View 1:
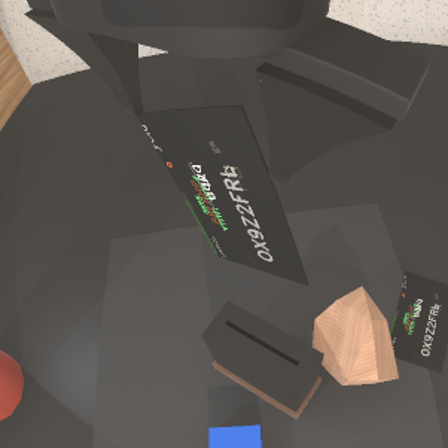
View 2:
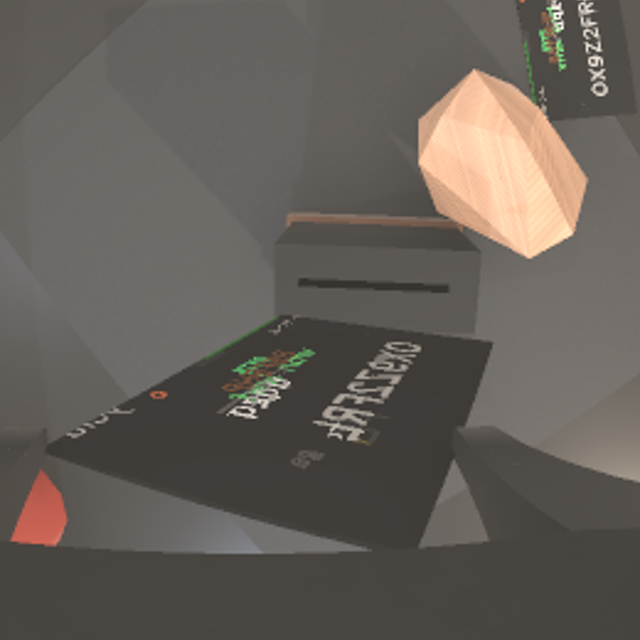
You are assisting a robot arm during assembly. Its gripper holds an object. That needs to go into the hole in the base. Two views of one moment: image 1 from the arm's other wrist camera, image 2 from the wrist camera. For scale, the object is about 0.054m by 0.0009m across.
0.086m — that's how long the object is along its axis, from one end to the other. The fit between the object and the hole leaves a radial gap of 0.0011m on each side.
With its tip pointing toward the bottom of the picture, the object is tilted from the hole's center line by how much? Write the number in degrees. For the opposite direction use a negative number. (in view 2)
1
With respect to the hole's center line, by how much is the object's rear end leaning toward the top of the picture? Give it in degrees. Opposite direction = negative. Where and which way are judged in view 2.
1
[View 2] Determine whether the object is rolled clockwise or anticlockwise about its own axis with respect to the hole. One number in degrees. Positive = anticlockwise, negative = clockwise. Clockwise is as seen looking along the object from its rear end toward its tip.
0
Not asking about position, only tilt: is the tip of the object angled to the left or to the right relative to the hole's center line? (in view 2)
right
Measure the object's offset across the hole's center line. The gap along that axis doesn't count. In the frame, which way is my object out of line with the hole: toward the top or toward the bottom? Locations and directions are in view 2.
top
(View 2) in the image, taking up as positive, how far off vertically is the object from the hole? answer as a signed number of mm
+8.0 mm
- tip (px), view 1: (260, 269)
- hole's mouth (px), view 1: (261, 342)
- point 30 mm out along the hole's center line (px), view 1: (257, 324)
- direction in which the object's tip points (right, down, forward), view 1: [0.40, 0.62, 0.67]
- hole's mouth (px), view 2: (373, 285)
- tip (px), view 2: (382, 329)
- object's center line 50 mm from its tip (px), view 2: (307, 402)
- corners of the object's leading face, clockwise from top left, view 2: (286, 314), (487, 340), (487, 344), (286, 318)
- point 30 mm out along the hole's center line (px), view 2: (375, 307)
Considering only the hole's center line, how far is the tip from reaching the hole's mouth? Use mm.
Unclear at this size: probably 61 to 85 mm. A closer look would help.
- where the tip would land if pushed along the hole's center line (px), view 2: (376, 264)
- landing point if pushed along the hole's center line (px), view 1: (268, 333)
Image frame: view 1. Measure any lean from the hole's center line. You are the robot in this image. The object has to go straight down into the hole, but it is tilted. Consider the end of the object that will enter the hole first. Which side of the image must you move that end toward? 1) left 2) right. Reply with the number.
1
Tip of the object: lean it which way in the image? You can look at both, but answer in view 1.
Left
